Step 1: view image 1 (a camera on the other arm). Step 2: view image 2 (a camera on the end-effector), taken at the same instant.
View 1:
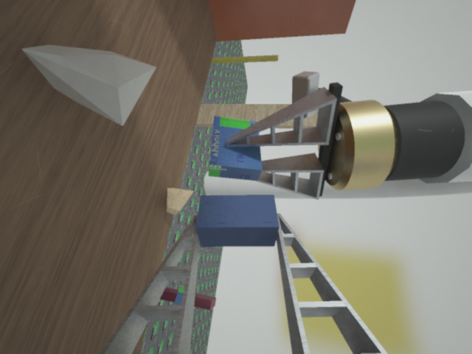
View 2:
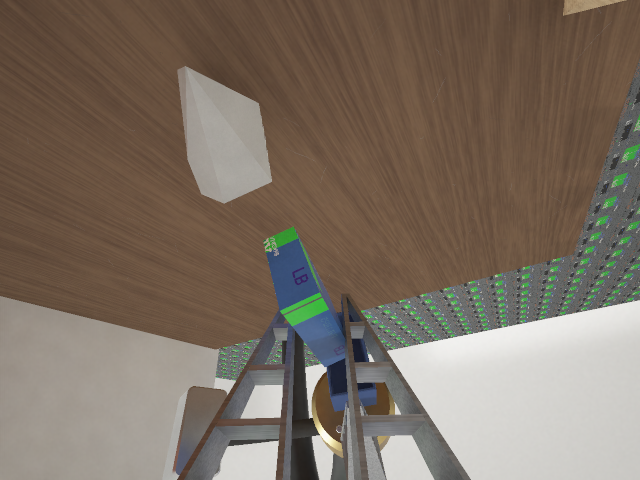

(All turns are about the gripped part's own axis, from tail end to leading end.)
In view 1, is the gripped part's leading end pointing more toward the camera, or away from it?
Toward
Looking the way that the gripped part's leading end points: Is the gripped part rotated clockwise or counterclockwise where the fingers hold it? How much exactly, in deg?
17 degrees counterclockwise
